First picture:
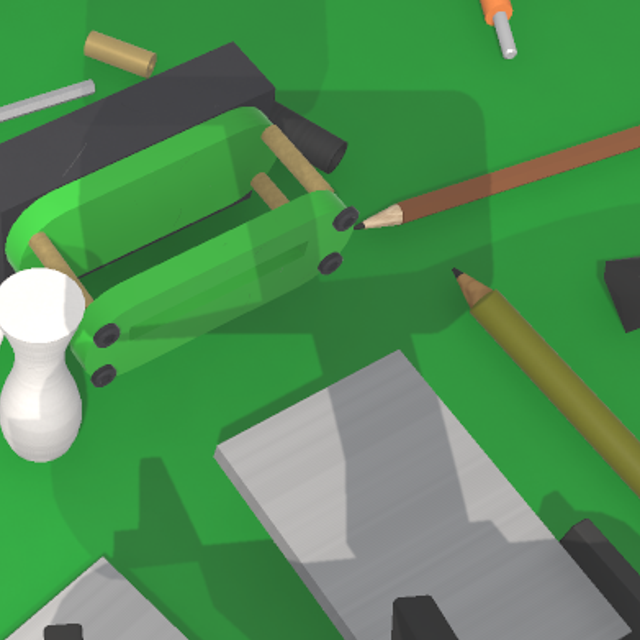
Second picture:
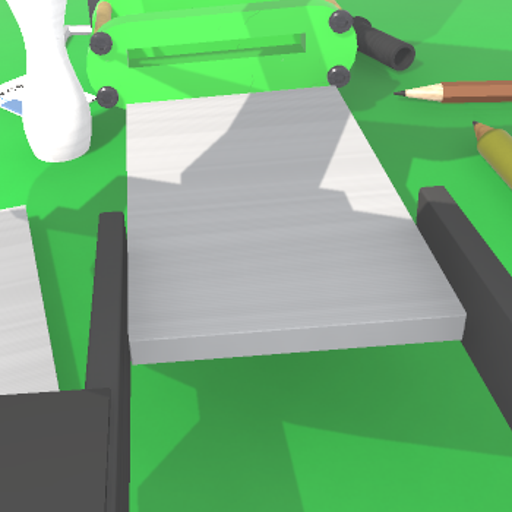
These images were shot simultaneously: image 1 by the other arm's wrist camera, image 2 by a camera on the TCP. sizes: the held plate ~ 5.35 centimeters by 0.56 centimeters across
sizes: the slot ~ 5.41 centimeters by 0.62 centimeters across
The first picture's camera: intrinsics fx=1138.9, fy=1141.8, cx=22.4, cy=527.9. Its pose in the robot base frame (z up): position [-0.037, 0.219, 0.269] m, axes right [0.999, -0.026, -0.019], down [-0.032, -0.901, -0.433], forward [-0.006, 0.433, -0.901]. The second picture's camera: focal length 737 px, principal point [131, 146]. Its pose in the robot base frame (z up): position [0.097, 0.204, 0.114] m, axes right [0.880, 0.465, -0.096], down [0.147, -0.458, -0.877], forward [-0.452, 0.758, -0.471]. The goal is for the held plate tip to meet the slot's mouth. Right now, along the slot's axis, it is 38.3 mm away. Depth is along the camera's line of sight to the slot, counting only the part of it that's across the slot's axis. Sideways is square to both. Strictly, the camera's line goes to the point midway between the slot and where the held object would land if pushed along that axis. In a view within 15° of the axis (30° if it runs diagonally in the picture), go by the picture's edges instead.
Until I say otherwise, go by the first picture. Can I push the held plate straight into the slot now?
Yes. It's lined up and straight, so slide it straight in.
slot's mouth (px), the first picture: [219, 290]
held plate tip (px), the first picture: [306, 401]
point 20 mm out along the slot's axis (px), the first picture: [264, 347]
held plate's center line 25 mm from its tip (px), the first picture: [369, 482]
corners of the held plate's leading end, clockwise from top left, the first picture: [216, 445], [398, 348], [392, 361], [213, 456]
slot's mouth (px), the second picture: [216, 50]
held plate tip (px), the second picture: [230, 104]
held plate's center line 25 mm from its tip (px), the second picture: [244, 153]
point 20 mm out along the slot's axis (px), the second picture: [223, 76]
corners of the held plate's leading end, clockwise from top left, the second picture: [126, 103], [335, 85], [334, 104], [128, 122]
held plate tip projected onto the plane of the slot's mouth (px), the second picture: [215, 50]
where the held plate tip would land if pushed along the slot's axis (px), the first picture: [218, 290]

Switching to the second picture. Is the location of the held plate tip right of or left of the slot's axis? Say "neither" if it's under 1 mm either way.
neither
